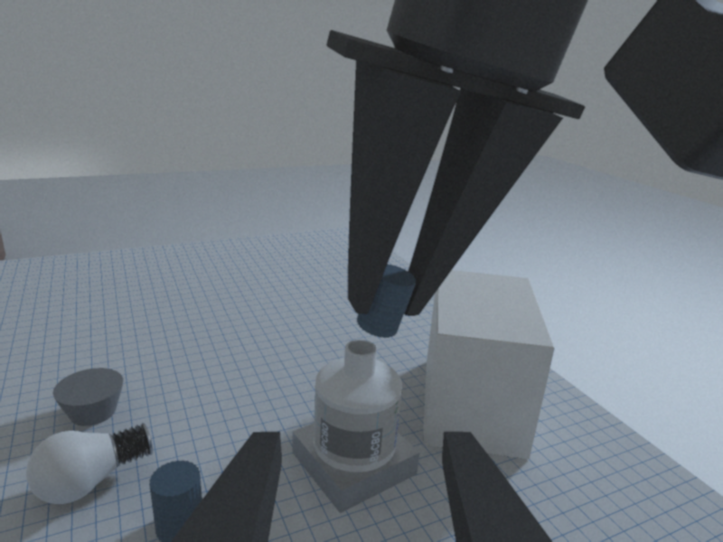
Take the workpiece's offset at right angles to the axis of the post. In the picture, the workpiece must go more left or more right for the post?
More left
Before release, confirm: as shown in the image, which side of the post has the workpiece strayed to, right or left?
Right
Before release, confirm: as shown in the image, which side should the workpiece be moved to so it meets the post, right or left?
Left
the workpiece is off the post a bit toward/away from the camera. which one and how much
away, 8.8 mm
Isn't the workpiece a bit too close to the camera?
No
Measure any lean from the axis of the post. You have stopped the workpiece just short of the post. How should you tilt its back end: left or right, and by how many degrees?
Left, 13°
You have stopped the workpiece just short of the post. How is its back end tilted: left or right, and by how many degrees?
Right, 13°
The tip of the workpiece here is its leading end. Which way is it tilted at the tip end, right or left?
left
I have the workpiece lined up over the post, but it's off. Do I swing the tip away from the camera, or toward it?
Toward the camera.
